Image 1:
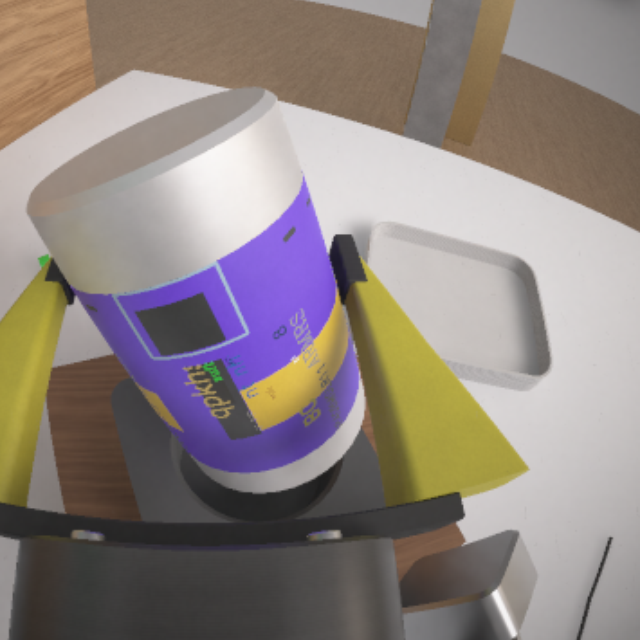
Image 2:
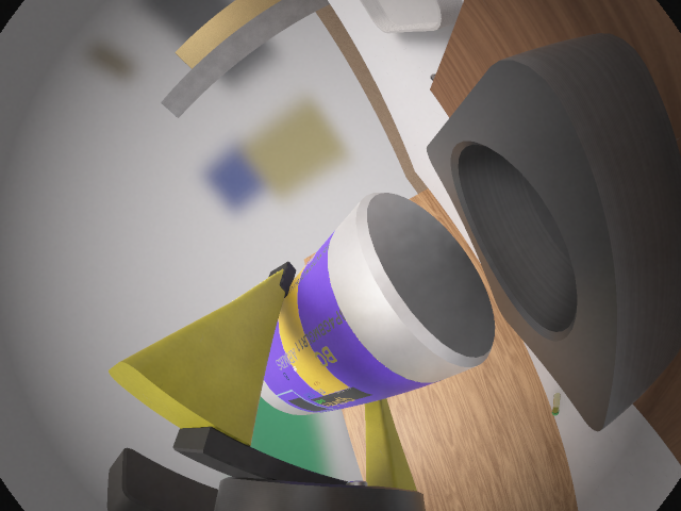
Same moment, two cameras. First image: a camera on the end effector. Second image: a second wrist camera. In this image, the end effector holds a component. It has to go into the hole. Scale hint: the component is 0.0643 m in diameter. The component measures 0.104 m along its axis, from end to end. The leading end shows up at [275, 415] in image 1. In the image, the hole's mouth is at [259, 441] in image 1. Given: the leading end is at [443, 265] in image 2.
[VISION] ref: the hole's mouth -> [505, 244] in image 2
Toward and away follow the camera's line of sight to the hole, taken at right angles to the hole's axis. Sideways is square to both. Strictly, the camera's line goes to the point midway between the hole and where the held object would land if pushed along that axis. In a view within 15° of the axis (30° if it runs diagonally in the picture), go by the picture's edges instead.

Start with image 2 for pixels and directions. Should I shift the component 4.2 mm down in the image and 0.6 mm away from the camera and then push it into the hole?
No. Swing the component's back end 7° up in the image and 27° toward the camera, pivoting on its leading end. Then make that move, and guide it straight in.
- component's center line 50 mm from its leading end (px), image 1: [225, 313]
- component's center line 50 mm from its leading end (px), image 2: [350, 329]
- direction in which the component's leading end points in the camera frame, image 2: [0.55, -0.57, -0.61]
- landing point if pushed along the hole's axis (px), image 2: [500, 232]
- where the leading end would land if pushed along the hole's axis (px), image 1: [267, 436]
